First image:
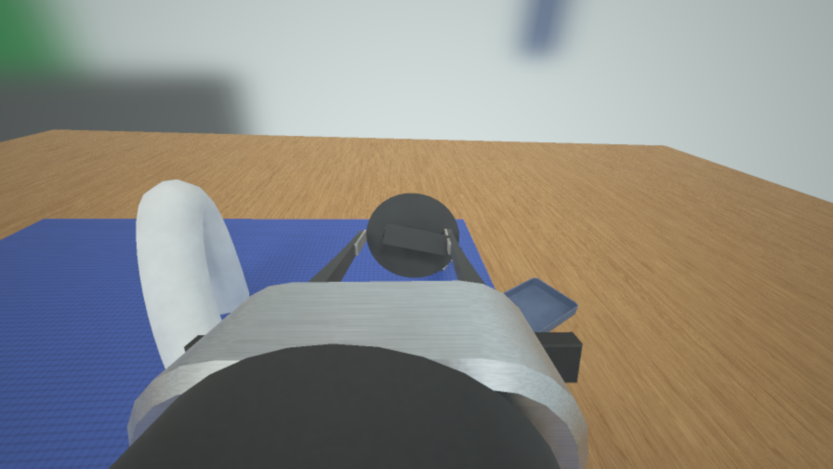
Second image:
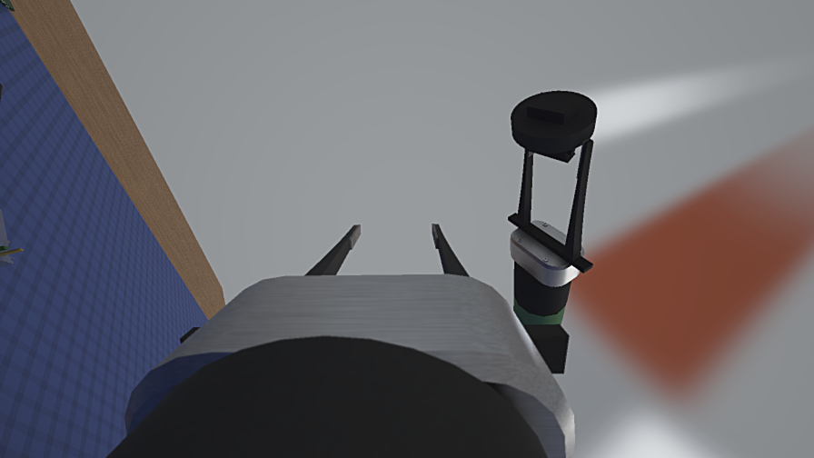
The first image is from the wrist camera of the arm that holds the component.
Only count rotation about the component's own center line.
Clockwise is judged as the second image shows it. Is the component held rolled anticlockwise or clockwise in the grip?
Anticlockwise
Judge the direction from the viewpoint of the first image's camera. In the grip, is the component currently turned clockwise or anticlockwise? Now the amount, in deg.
Clockwise, 13°
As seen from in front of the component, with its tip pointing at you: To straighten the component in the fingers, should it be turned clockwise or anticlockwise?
Clockwise
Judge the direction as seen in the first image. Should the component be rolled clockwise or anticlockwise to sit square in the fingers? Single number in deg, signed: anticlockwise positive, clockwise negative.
13
